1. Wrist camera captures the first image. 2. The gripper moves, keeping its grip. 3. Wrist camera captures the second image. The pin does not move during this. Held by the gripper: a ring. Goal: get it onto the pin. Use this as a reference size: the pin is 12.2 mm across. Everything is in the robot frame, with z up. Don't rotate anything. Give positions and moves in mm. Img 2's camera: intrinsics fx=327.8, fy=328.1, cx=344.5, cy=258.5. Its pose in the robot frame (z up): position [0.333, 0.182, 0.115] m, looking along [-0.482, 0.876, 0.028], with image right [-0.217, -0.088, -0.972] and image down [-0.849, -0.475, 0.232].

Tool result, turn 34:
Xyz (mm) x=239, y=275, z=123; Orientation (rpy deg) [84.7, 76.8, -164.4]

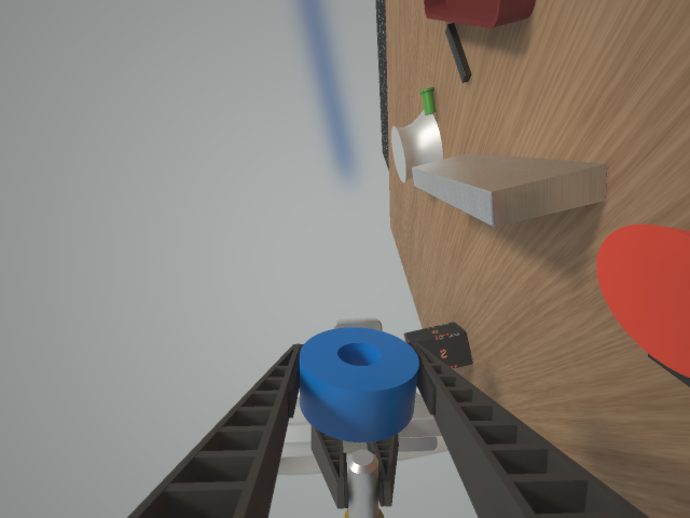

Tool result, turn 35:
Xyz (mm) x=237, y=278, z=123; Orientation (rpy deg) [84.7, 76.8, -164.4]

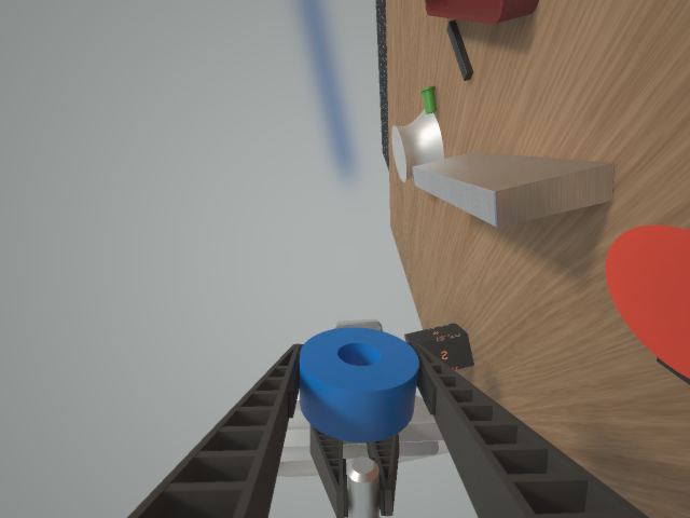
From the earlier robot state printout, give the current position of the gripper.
x=237, y=278, z=123
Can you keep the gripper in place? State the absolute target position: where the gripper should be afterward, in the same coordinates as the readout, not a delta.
x=237, y=278, z=123
